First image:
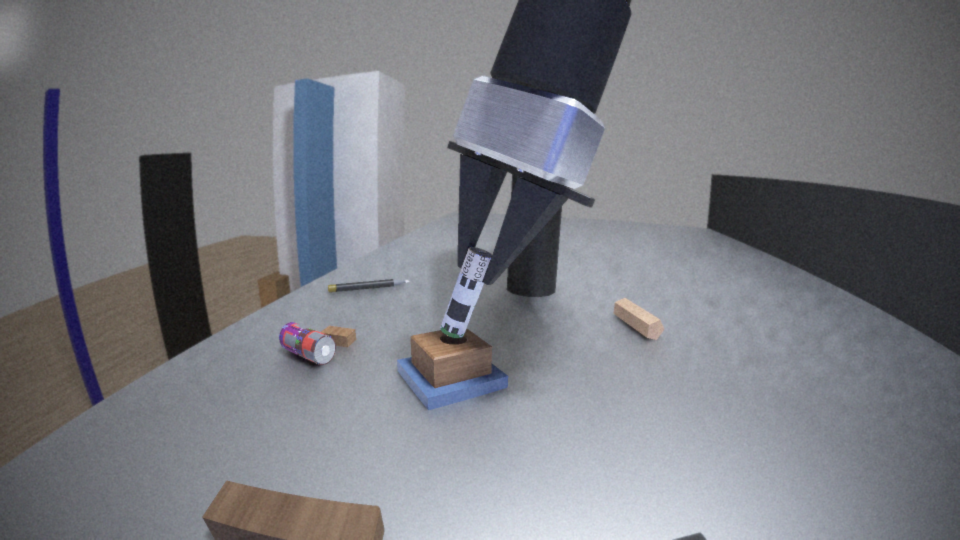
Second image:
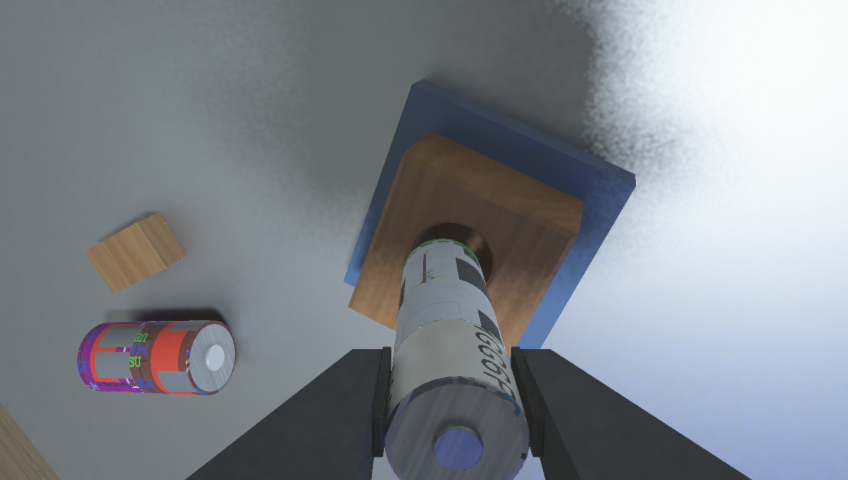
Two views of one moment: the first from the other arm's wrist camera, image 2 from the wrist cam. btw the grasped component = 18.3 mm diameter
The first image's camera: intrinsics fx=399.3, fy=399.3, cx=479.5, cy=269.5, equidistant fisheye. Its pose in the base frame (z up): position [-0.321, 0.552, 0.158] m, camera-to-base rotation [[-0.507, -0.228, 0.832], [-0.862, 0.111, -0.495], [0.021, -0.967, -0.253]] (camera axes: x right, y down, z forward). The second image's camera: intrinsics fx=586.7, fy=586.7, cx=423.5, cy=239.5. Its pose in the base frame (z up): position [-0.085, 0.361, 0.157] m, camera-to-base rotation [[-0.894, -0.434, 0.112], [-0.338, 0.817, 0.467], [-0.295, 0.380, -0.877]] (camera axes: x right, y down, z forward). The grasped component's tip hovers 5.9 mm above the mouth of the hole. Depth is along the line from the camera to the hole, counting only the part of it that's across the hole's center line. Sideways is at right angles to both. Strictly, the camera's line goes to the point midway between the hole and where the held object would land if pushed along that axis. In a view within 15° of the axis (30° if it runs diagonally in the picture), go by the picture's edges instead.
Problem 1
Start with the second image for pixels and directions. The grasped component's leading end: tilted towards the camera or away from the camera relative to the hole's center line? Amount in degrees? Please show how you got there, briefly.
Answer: Leading end at (441,276)
50 mm back along its center line: (451,383)
If it were straight, that would be at (356,414)
The difference has a component of 64.4 px towards the camera
At about 4.96 px/mm, that's 64.4 / 4.96 = 13.0 mm
Its rear end leans asin(13.0 / 50) = 15° that way, so its leading end points away from the camera
So: 15 degrees away
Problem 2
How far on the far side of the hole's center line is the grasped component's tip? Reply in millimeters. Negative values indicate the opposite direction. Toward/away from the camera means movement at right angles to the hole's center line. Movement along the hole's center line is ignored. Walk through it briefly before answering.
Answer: The second image: leading end at (441,276), hole at (452,261)
The first image: leading end at (451,331), hole at (453,338)
Let g be the gap along the axis, d the offset away from the second image's camera, and s the offset to the right in the second image
s ≈ -0.3 mm
In the second image it looks 4.1 mm out along the axis: 0.48 g + 0.88 d = 4.1
In the first image it looks 5.2 mm out along the axis: 0.91 g - 0.14 d - 0.39 s = 5.2
Solving: g = 5.8 mm, d = 1.5 mm
So: 1.5
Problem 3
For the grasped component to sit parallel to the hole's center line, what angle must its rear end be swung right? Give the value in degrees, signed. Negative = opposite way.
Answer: -11
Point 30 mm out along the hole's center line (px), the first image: (453,300)
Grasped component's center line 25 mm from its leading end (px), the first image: (462,302)
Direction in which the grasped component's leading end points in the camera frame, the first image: [-0.34, 0.89, 0.31]
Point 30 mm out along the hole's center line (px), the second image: (413,325)
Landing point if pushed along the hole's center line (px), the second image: (448,265)
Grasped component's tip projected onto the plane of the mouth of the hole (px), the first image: (451,338)
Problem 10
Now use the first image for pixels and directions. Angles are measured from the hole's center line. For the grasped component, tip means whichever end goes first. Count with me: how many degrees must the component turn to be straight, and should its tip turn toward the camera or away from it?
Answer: 6 degrees, toward the camera.
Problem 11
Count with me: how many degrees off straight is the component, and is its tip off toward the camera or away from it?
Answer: 6 degrees, away from the camera.
